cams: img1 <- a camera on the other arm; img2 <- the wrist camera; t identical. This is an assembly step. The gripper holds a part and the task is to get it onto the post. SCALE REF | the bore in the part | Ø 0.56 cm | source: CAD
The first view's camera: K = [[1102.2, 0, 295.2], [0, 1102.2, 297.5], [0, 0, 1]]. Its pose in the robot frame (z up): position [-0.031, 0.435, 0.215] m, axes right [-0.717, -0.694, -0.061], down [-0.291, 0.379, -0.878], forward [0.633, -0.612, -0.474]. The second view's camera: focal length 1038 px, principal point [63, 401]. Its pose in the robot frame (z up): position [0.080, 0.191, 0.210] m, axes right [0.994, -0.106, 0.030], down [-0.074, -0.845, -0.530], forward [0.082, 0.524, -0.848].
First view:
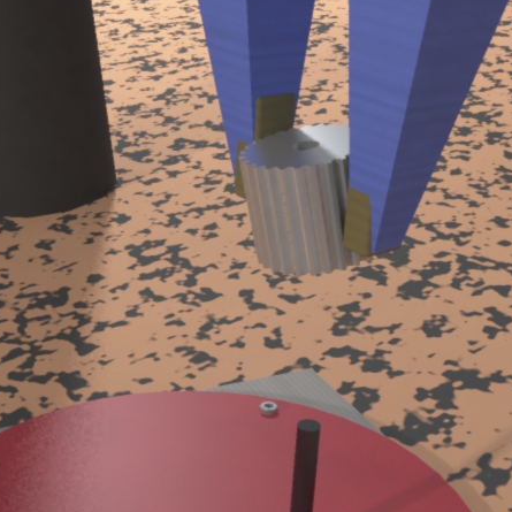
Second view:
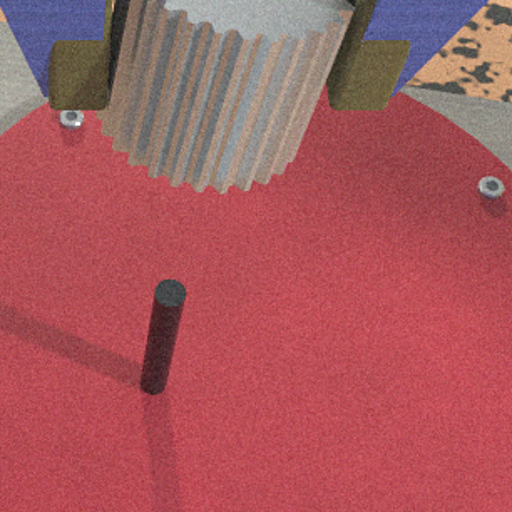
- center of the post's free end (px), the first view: [309, 425]
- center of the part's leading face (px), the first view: [321, 247]
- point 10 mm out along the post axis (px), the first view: [312, 385]
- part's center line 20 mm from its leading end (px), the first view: [307, 155]
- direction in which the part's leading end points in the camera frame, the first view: [0.15, 0.89, 0.43]
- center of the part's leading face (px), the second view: [197, 119]
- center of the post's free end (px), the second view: [170, 292]
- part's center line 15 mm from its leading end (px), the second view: [227, 18]
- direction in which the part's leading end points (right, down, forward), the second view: [-0.12, 0.56, 0.82]
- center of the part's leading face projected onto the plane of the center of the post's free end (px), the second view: [167, 285]
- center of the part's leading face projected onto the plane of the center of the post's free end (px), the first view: [305, 427]
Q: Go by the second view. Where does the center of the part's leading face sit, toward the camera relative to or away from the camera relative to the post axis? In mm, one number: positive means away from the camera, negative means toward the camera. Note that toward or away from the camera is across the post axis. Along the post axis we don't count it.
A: +1.3
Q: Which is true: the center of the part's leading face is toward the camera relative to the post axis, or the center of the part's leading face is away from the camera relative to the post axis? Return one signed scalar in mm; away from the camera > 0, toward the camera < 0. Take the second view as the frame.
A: +1.3
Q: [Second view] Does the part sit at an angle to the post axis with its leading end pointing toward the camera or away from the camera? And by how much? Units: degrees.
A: toward, 11.8 deg
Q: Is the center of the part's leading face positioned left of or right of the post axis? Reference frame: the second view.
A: left
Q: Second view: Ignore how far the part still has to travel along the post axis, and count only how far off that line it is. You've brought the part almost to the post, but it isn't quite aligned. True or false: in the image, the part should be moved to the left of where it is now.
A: False
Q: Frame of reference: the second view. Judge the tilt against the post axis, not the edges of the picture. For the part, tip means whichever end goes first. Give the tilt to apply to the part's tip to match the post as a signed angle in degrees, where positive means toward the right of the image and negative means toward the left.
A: +4.8°
